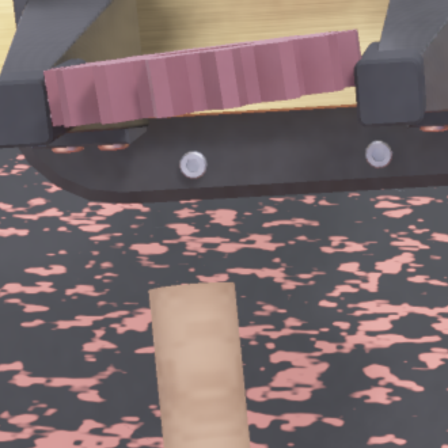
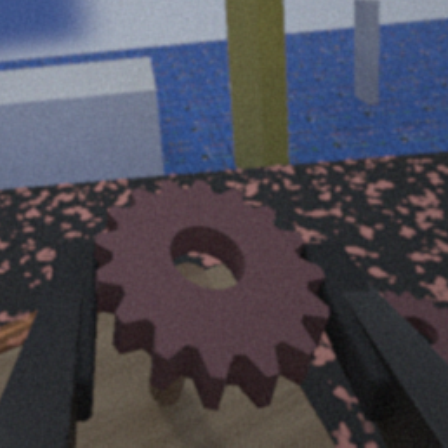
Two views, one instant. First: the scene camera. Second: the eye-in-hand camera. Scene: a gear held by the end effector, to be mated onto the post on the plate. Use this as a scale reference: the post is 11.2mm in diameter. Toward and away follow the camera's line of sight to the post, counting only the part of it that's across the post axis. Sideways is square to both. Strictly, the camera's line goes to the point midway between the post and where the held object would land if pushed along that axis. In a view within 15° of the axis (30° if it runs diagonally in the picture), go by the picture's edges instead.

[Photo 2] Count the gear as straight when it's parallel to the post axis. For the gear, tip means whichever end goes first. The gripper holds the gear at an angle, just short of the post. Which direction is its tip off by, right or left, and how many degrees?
Right, 3 degrees
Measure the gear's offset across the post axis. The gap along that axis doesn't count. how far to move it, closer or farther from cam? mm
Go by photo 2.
farther, 13 mm
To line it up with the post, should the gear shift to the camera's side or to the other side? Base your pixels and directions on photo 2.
the other side
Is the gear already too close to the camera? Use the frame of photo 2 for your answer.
Yes
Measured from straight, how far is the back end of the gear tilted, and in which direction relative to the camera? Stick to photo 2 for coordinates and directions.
12°, away from the camera
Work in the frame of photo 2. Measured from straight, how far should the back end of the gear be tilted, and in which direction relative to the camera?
12°, toward the camera
